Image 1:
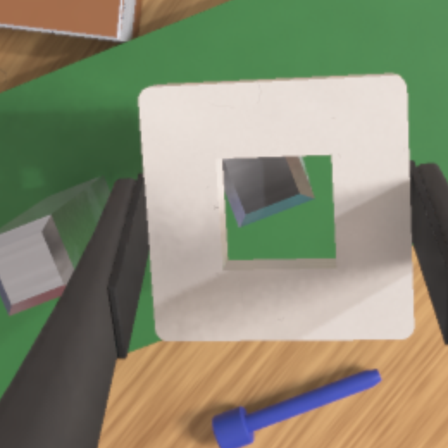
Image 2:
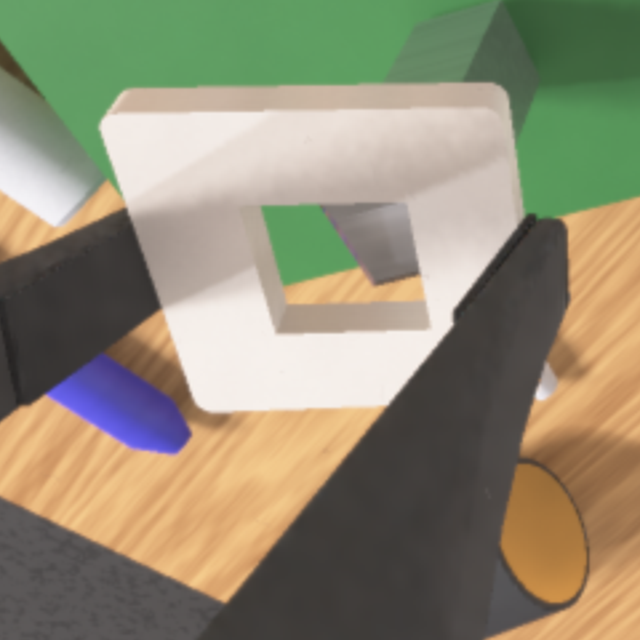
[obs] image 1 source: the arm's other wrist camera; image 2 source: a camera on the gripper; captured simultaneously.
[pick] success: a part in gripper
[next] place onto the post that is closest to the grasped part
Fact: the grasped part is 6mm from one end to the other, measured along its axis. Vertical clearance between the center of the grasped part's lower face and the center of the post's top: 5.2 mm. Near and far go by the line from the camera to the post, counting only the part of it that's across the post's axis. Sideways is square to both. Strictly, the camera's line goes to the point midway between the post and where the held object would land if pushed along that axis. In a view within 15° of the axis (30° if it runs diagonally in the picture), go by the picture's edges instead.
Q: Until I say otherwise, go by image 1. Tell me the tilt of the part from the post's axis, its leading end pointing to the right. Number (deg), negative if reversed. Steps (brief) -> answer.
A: Leading end at (279,205)
10 mm back along its center line: (273,220)
If it were straight, that would be at (280,217)
The difference has a component of 6.6 px to the left
At about 6.83 px/mm, that's 6.6 / 6.83 = 1.0 mm
Its back end leans asin(1.0 / 10) = 6° that way, so its leading end points to the right
=> 6
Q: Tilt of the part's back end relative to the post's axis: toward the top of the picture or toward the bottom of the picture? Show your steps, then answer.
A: Leading end at (279,205)
10 mm back along its center line: (273,220)
If it were straight, that would be at (280,217)
The difference has a component of 2.4 px toward the bottom of the picture
At about 6.72 px/mm, that's 2.4 / 6.72 = 0.4 mm
Its back end leans asin(0.4 / 10) = 2° that way, so its leading end points toward the top of the picture
=> down
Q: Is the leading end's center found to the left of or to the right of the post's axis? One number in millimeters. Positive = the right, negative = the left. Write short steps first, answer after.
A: Leading end at (279,205), post at (262,177)
Gap along the axis ≈ 5.2 mm
Pushed straight on, it lands at (279,199)
Its miss has a component of 17.1 px to the right
Scale that way ≈ 6.1 px/mm
Offset = 17.1 / 6.1 = 2.8 mm
=> 2.8
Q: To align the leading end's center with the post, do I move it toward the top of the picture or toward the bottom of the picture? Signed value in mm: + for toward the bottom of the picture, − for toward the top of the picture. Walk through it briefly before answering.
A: Leading end at (279,205), post at (262,177)
Gap along the axis ≈ 5.2 mm
Pushed straight on, it lands at (279,199)
Its miss has a component of 22.2 px toward the bottom of the picture
Scale that way ≈ 6.03 px/mm
Offset = 22.2 / 6.03 = 3.7 mm
=> -3.7
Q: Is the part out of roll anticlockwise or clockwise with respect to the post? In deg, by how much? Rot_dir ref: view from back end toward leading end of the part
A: clockwise, 19 degrees
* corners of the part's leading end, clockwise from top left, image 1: (146,84), (404,72), (412,325), (164,328)
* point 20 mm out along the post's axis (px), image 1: (260,198)
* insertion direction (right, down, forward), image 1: [0.03, -0.10, 0.99]
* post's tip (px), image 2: (390,242)
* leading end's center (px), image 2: (349,241)
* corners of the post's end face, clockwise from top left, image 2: (334,219), (407,200), (445,263), (375,281)
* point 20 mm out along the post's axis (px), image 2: (339,351)
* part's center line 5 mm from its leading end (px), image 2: (340,266)
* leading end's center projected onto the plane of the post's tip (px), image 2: (362,215)
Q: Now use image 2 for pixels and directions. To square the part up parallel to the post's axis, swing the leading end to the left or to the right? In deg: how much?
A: right, 4 degrees
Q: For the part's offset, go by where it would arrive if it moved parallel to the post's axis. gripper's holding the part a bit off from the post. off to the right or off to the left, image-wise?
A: to the left
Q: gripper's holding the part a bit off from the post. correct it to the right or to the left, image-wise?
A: to the right
